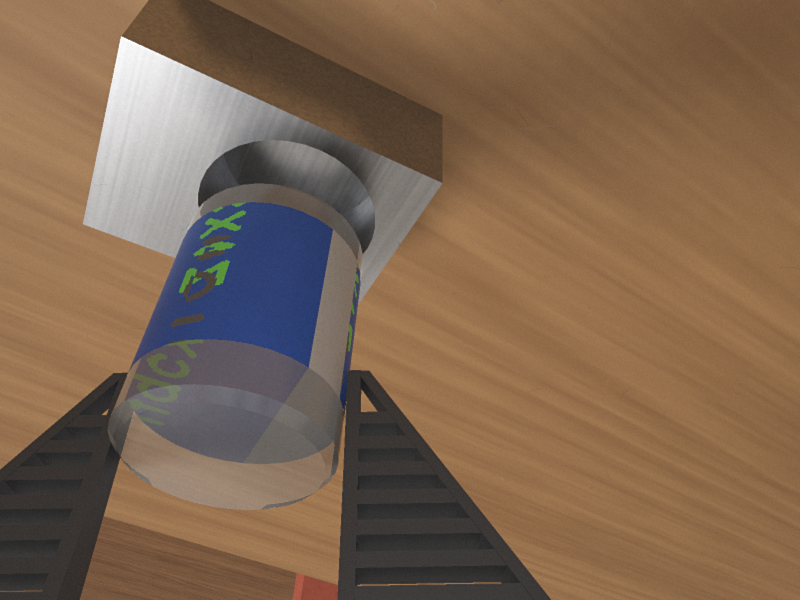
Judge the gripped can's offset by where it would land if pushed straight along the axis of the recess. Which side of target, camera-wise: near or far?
Far.

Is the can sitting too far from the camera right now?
Yes
